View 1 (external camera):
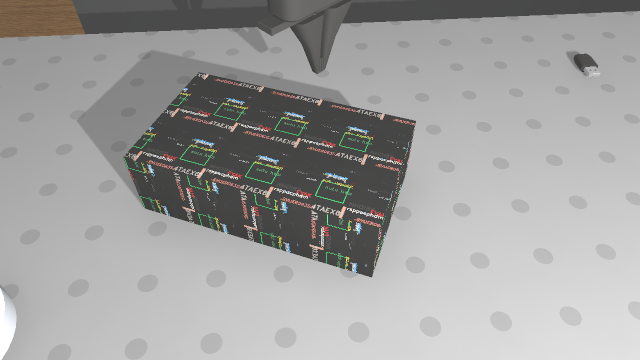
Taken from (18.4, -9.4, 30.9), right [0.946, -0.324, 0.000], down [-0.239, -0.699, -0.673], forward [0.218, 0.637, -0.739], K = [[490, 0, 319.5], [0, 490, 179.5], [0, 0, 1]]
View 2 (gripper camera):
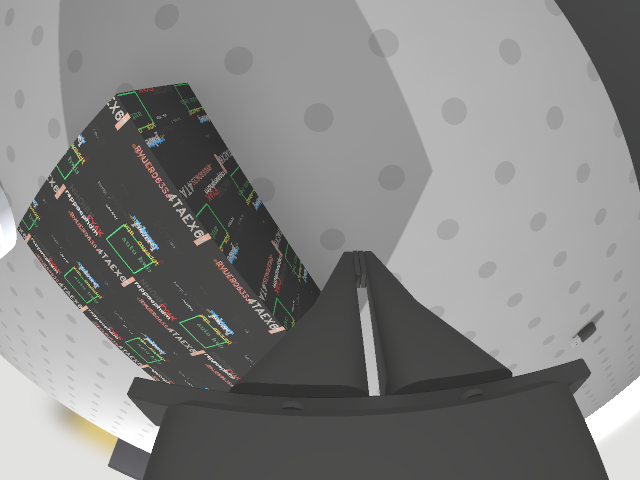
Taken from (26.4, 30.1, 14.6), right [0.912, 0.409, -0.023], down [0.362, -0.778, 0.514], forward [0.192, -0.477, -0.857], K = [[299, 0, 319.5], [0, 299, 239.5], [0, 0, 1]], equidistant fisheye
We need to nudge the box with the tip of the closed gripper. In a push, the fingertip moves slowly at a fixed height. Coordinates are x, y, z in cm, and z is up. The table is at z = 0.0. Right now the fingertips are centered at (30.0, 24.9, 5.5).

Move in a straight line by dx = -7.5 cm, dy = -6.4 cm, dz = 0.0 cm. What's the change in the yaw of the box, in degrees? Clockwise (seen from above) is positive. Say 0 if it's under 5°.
-20
